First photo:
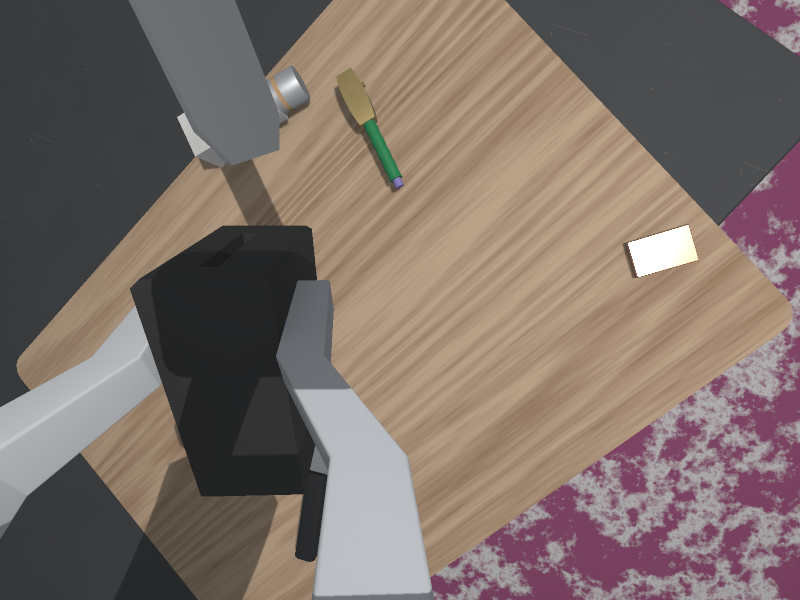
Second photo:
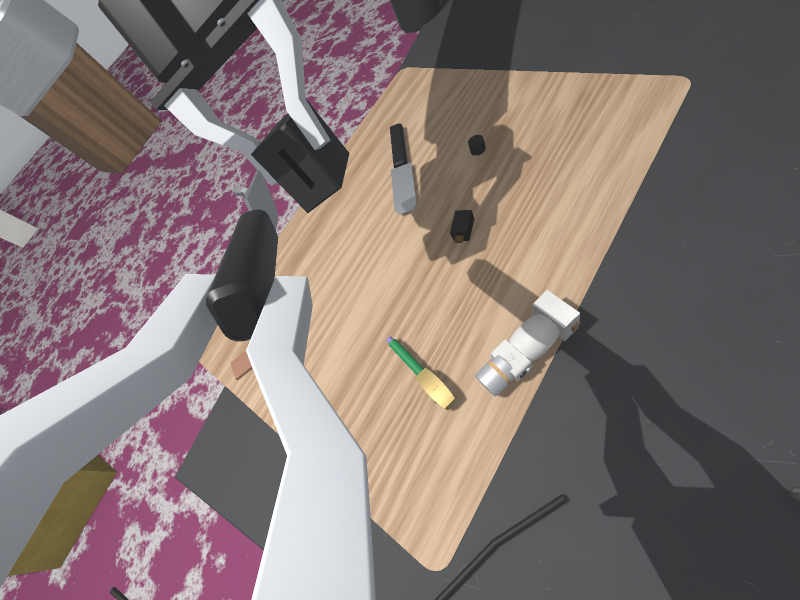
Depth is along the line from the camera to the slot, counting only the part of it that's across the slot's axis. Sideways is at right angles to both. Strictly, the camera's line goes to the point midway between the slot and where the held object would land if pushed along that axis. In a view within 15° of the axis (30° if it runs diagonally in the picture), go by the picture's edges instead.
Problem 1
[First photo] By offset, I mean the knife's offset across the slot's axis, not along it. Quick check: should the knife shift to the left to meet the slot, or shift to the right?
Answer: It should shift to the left.
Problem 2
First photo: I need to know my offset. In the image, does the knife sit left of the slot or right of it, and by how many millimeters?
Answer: Right of it, 10 mm
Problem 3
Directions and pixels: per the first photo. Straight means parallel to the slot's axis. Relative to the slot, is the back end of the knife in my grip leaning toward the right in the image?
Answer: No
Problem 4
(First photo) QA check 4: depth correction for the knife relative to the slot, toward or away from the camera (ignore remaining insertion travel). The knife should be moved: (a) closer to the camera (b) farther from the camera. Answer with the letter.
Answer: b
